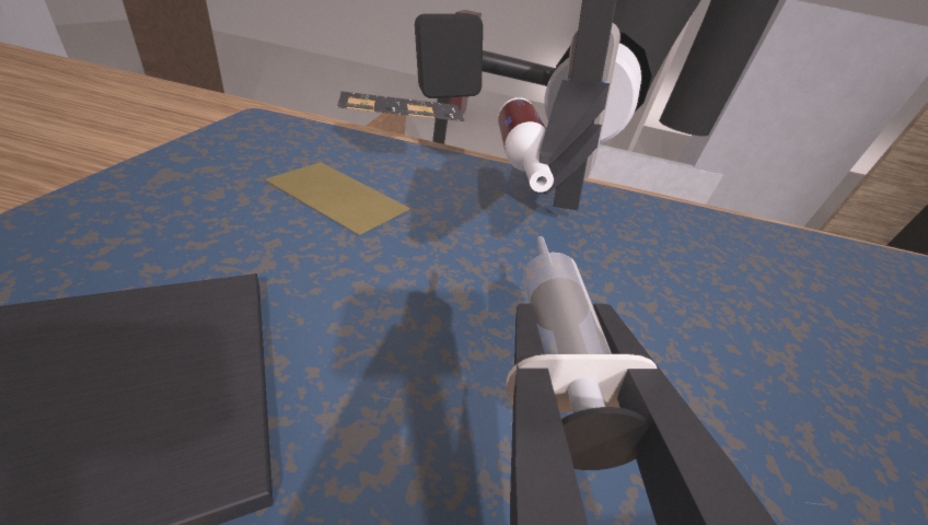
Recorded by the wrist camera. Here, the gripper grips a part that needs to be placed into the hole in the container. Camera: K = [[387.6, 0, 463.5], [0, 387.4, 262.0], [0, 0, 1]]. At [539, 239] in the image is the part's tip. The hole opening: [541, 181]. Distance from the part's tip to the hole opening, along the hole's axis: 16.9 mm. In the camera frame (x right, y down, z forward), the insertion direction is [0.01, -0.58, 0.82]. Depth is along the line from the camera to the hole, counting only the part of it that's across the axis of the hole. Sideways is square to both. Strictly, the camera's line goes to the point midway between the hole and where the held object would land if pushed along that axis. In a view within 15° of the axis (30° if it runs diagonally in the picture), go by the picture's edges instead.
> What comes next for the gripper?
Shift the part 8 mm to the right and 16 mm nearer to the camera. Then slide it straight in.

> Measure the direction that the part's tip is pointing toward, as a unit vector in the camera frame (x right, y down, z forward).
[0.01, -0.58, 0.82]

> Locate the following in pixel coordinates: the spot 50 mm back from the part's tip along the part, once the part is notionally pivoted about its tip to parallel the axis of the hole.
[565, 327]

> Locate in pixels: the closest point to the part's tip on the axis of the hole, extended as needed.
[548, 199]

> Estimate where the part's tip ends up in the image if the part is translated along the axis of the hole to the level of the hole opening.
[534, 219]
